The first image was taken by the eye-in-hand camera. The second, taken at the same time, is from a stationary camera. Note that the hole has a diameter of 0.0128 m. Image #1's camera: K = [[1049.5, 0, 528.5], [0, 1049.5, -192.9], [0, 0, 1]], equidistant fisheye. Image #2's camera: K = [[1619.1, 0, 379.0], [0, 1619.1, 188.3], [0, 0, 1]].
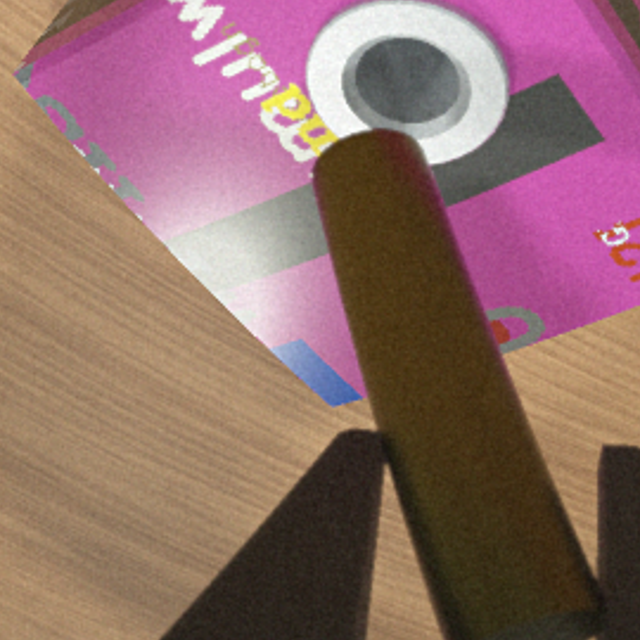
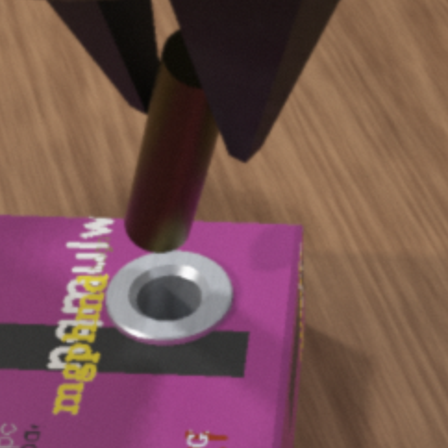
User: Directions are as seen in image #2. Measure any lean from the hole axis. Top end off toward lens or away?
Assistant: toward
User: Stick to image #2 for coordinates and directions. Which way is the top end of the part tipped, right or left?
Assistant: It's tipped right.
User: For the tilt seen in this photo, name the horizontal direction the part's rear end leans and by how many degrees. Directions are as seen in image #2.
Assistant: Right, 10°
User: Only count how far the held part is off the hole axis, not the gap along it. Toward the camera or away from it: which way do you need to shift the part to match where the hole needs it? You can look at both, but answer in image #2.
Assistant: Toward
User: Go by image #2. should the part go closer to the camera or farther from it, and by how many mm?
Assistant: closer to the camera, 2 mm
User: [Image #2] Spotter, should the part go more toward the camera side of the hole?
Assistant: Yes
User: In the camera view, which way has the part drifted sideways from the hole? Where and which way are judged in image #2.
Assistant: To the left
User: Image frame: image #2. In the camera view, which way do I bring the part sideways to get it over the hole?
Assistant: To the right
